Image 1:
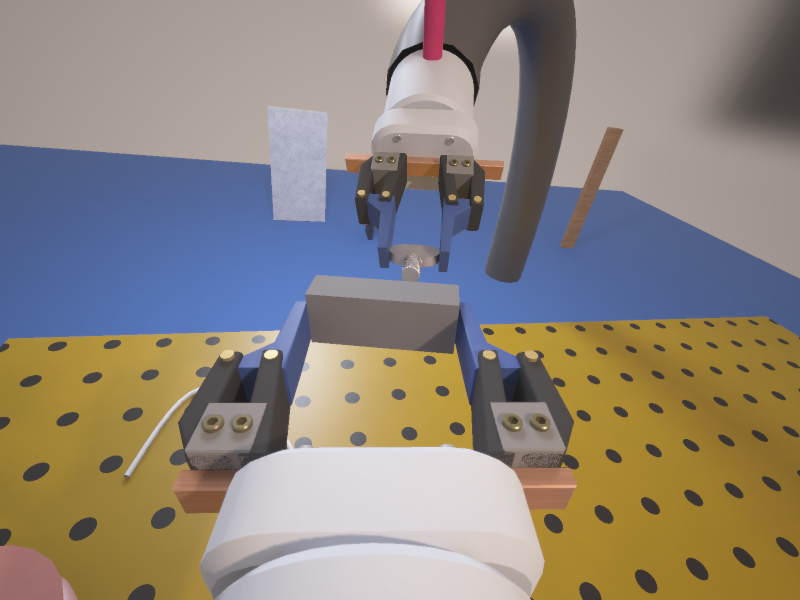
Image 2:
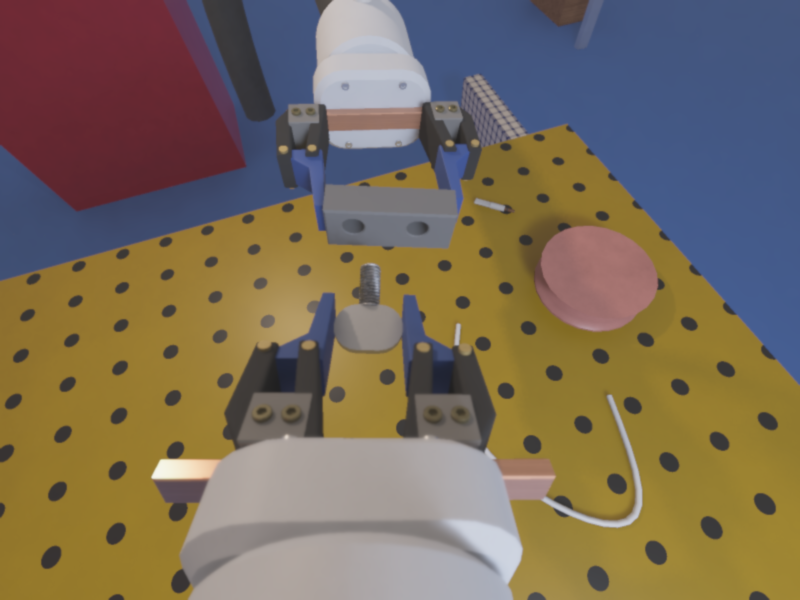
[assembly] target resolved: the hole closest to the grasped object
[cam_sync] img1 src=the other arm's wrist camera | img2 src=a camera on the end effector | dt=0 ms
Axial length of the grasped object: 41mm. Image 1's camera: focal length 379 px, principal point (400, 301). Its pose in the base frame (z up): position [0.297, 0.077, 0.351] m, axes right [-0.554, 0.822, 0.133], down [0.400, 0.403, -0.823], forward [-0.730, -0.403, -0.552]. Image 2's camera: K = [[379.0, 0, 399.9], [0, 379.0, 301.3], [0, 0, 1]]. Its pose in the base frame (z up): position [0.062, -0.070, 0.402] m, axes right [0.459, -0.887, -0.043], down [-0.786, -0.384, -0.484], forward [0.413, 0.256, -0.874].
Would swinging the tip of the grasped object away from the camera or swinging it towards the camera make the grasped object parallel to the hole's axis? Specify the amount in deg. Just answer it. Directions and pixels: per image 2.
away, 6 degrees

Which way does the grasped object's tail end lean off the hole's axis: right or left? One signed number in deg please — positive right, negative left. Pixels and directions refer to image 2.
0

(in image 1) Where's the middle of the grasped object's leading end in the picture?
(410, 275)

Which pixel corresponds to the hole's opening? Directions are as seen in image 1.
(425, 301)

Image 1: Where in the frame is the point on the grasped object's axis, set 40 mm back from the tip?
(415, 249)

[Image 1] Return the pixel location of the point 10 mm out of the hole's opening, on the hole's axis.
(426, 290)

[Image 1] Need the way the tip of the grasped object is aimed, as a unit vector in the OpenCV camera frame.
[-0.10, 0.46, -0.88]

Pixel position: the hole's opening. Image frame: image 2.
(353, 227)

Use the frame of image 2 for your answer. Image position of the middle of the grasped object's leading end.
(370, 268)

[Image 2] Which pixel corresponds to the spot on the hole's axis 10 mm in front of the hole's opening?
(352, 242)

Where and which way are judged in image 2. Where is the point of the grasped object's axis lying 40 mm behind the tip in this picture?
(367, 349)

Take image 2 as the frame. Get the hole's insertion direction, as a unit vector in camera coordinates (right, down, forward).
[-0.01, -0.87, 0.49]

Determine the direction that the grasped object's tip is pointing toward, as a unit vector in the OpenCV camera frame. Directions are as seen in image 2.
[0.00, -0.92, 0.40]

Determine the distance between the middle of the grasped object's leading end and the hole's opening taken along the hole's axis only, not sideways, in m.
0.024 m

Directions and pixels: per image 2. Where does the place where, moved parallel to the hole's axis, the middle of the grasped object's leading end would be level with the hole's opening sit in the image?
(371, 228)

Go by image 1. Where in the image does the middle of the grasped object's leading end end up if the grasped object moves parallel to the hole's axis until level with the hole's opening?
(406, 300)
